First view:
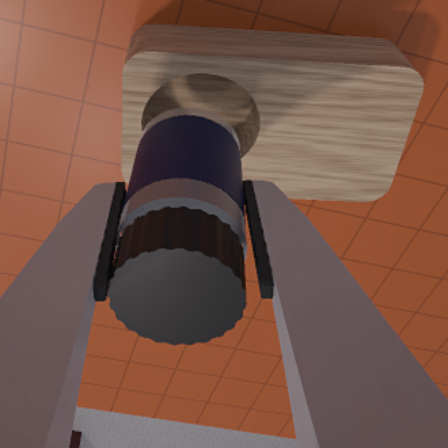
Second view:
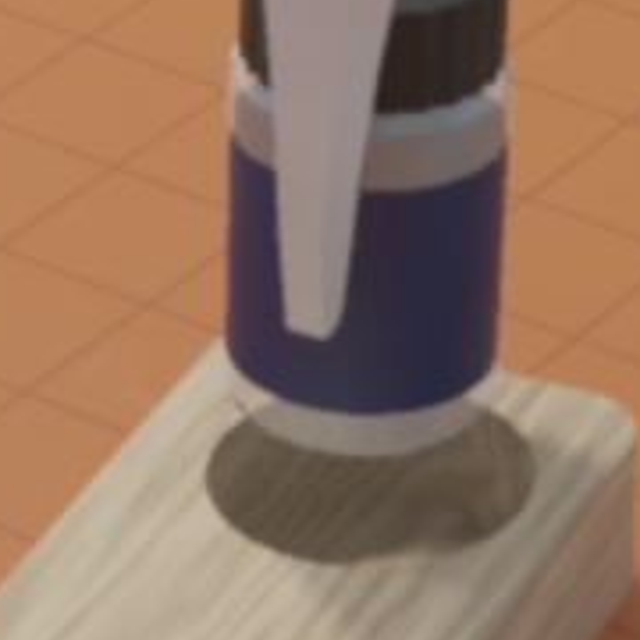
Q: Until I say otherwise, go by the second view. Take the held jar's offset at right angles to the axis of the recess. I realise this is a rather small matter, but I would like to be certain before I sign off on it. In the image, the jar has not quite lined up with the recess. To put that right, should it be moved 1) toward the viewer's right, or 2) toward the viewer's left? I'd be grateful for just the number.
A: 1
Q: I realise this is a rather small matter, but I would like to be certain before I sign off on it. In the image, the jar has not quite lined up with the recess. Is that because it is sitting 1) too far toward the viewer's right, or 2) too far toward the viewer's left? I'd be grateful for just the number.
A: 2
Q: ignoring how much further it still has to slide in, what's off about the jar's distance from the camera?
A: it's too far
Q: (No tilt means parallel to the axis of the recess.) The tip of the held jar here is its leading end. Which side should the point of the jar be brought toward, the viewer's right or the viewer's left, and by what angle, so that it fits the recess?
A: The viewer's right, 3.0°
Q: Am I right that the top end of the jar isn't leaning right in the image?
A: No
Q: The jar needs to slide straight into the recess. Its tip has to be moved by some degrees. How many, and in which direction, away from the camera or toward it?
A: 2.0 degrees, away from the camera.
